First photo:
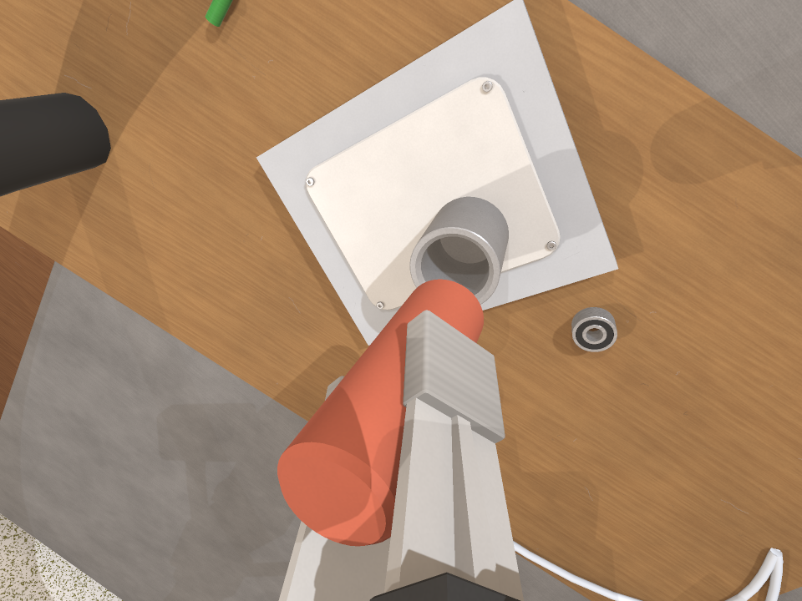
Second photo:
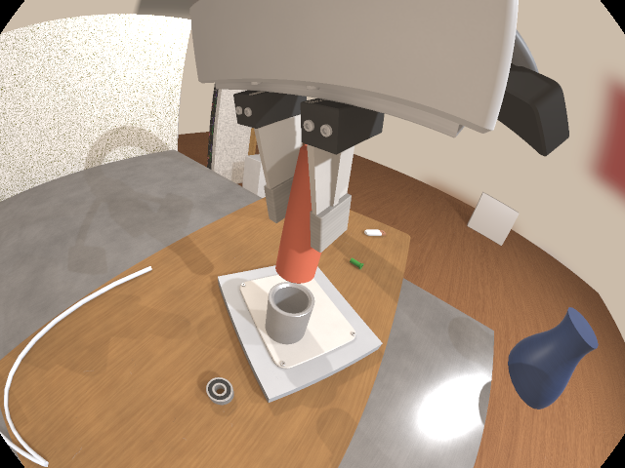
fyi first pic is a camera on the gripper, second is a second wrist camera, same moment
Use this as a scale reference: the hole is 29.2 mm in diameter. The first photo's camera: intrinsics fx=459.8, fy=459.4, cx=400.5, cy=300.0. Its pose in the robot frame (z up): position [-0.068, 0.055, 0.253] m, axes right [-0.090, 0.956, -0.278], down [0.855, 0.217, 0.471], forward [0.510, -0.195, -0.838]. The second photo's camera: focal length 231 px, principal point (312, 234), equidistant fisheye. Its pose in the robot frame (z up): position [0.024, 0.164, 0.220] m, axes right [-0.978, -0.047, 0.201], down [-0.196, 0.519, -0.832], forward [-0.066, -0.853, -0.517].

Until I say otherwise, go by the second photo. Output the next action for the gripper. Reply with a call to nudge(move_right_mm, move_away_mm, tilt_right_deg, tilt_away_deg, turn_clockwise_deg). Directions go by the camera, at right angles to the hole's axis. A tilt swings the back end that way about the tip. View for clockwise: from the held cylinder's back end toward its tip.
nudge(1.9, 3.3, -1, -5, 0)
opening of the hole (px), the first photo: (453, 270)
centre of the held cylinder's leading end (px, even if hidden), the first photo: (446, 313)
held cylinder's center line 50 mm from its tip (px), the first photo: (396, 395)
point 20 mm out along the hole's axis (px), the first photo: (444, 292)
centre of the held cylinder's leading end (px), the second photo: (294, 272)
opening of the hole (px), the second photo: (291, 297)
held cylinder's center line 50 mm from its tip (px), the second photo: (310, 208)
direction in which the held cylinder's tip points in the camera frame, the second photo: [-0.23, 0.87, 0.44]
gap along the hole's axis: 31.0 mm
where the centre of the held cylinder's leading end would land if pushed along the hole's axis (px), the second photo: (288, 300)
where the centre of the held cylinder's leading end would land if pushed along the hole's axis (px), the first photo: (460, 276)
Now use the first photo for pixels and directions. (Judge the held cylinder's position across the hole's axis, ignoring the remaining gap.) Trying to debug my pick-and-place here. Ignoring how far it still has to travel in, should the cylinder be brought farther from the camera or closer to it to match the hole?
Closer
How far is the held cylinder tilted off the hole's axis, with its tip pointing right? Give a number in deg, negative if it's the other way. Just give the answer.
5.0
